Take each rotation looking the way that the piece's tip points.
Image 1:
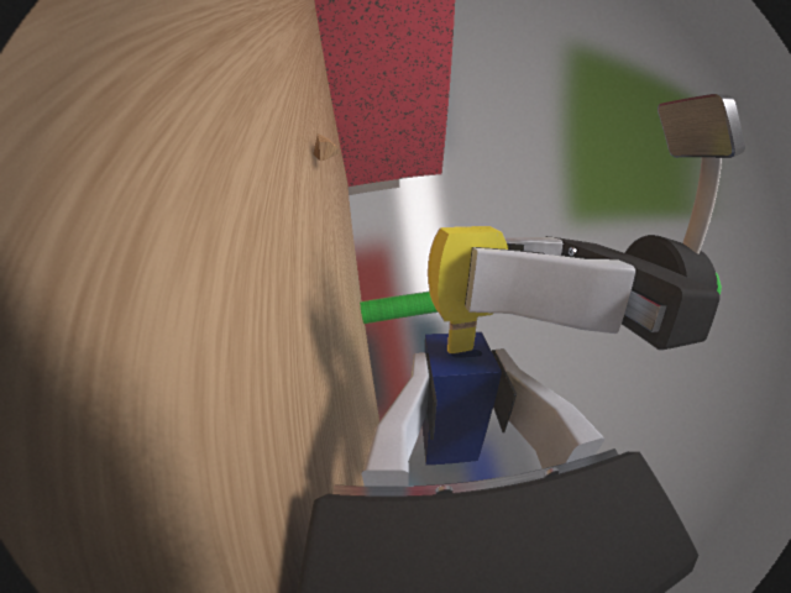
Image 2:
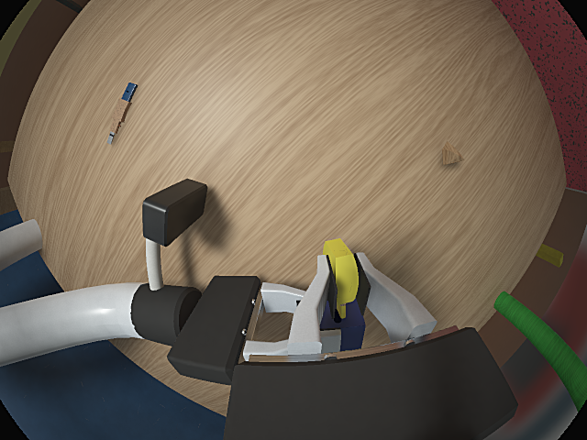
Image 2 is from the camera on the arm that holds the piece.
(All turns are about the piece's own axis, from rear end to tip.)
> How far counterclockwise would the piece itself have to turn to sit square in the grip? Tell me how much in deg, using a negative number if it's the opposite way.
-6.8
